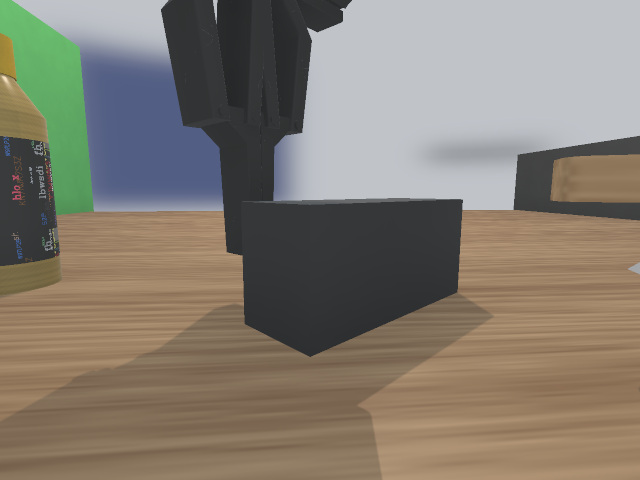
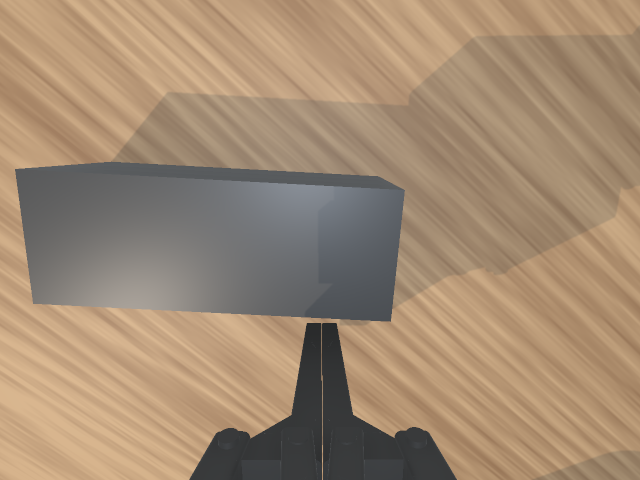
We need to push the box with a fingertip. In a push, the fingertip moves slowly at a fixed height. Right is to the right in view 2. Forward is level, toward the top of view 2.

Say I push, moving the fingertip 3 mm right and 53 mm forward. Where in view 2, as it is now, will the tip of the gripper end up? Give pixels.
(329, 210)

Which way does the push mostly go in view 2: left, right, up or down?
up

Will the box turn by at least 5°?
Yes

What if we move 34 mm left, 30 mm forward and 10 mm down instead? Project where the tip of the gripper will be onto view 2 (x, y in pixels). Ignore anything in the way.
(232, 264)

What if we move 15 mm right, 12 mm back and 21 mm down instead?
(355, 350)

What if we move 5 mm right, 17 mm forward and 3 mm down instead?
(336, 305)
